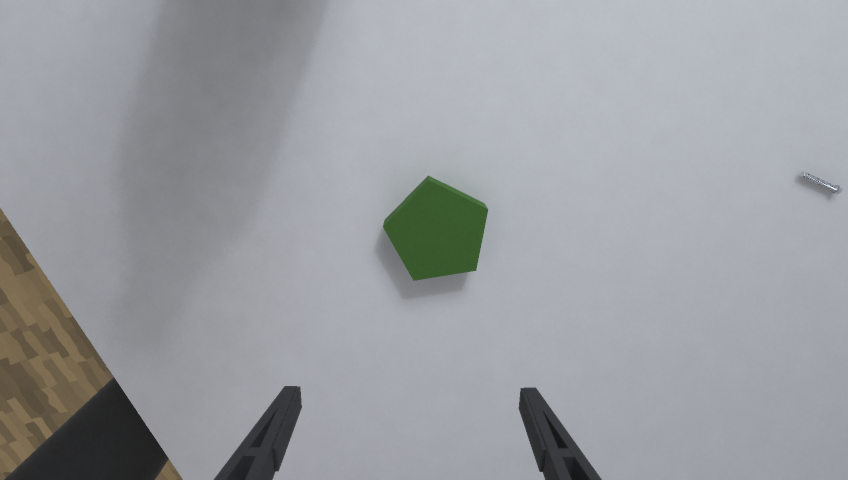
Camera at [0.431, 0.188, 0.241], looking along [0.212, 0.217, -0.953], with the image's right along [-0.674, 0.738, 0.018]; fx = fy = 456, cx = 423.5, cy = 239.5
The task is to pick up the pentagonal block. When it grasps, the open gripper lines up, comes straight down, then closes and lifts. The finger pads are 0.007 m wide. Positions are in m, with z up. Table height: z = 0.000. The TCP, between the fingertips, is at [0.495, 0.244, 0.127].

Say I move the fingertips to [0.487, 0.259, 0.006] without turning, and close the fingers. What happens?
It's held firmly, and lifts cleanly.

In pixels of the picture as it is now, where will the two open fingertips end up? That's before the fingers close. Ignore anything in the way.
[384, 263] and [500, 265]

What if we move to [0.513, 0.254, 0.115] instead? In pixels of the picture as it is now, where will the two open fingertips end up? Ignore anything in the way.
[299, 426] and [492, 426]

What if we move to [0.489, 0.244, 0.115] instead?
[320, 362] and [523, 364]

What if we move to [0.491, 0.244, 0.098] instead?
[327, 337] and [508, 339]

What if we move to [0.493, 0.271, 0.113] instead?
[377, 413] and [568, 414]
